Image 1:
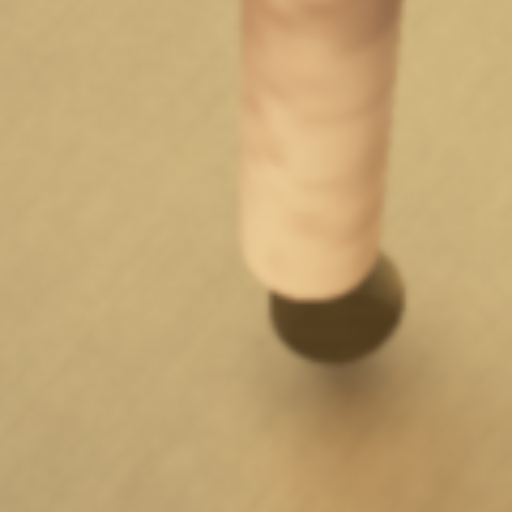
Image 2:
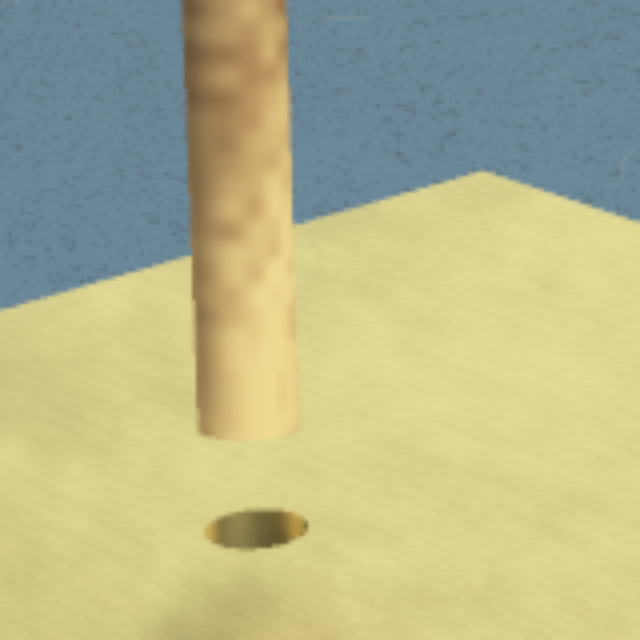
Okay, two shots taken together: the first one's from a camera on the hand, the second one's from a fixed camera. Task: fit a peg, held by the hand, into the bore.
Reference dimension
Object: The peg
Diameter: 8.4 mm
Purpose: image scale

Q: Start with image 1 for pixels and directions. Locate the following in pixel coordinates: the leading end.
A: [310, 235]
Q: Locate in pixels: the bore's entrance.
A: [336, 300]
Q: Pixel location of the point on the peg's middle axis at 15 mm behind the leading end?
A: [317, 106]
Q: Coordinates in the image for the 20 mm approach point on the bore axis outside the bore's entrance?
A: [299, 142]
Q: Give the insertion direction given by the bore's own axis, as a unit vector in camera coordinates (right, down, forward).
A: [0.15, 0.26, 0.95]
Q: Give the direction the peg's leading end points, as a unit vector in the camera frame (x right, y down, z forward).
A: [0.01, 0.27, 0.96]
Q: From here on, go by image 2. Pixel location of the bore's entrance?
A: [256, 529]
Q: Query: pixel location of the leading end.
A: [248, 429]
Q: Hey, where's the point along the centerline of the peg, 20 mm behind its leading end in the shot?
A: [240, 186]
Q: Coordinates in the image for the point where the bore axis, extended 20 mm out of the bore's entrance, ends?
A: [239, 301]
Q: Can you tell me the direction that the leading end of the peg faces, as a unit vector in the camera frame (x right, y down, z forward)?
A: [0.04, 0.94, 0.33]
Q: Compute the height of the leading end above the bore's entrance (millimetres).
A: 9.1
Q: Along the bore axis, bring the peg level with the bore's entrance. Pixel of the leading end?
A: [256, 531]
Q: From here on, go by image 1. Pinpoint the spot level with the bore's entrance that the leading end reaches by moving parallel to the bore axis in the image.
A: [327, 304]
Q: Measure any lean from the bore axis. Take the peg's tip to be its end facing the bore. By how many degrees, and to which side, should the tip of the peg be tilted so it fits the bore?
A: 8° to the right
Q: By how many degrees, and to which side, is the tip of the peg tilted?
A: 8° to the left
